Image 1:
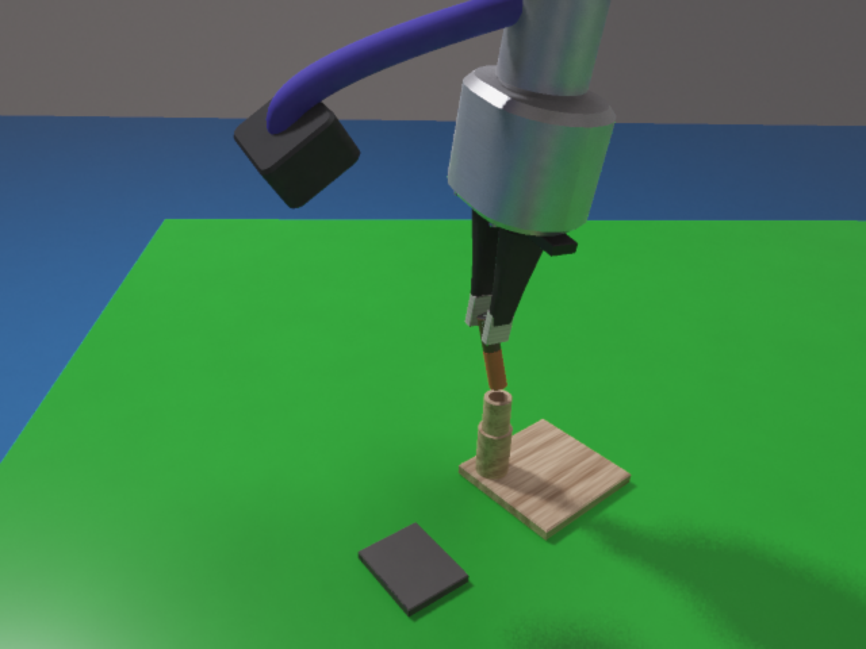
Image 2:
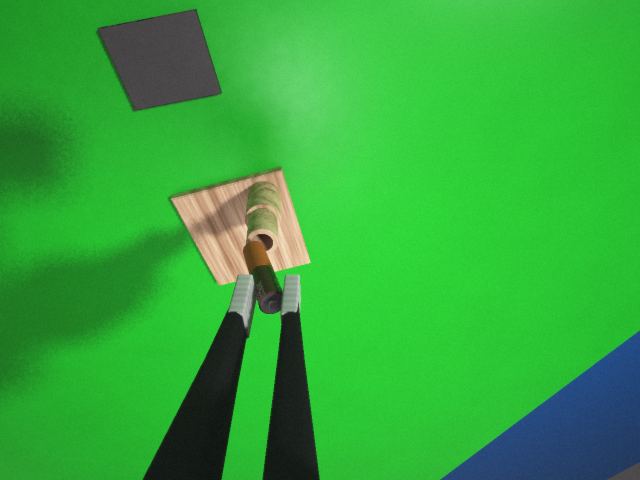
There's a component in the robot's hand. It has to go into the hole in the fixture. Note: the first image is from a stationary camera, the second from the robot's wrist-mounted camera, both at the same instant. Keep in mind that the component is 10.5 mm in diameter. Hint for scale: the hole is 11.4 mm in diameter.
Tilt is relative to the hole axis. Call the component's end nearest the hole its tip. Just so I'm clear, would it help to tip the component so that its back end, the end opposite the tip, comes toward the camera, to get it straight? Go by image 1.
Yes
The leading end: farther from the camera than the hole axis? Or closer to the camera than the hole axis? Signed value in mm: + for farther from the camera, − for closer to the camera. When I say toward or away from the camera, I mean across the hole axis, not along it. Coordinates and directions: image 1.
-5
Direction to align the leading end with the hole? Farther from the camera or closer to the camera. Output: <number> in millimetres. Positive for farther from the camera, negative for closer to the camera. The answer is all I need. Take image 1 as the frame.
5
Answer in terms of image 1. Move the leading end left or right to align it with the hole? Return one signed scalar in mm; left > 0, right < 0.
0
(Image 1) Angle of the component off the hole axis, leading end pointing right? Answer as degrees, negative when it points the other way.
13
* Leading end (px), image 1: (498, 386)
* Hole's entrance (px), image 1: (498, 396)
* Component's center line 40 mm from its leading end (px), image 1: (487, 322)
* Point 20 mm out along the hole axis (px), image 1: (500, 367)
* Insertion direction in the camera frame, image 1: [-0.03, 0.87, 0.50]
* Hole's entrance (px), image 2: (262, 242)
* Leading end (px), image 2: (253, 250)
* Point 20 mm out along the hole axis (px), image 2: (261, 267)
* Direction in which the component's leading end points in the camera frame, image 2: [-0.33, -0.43, 0.84]
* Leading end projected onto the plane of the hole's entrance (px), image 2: (254, 238)
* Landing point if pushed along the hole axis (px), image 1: (497, 401)
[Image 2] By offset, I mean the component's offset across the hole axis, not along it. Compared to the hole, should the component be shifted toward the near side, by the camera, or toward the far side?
Toward the far side, 3 mm.
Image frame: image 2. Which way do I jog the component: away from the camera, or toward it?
away
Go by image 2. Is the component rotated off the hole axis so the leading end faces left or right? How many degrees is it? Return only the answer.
Left, 11 deg
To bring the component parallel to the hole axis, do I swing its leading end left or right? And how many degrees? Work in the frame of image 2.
Right, 11 deg
